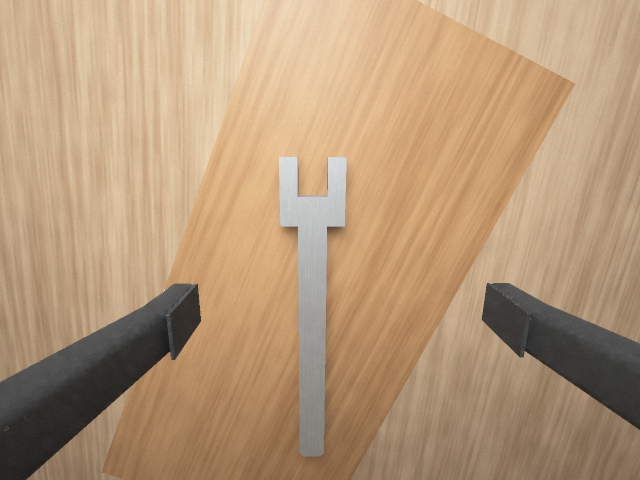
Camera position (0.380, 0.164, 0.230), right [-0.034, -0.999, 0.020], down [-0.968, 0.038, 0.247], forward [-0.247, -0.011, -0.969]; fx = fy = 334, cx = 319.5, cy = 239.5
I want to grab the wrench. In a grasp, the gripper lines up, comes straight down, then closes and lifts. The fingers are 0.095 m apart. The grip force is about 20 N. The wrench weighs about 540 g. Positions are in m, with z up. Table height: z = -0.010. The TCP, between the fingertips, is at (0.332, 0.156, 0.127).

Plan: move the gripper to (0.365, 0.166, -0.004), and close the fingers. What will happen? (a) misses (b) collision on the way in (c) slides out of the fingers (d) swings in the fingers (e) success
d

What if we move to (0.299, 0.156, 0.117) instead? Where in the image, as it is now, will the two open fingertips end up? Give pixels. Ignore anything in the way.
(219, 372) and (463, 370)

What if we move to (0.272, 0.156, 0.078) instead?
(245, 370) and (427, 368)

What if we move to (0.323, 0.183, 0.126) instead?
(126, 329) and (402, 327)

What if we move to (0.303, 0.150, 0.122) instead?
(230, 370) and (484, 368)
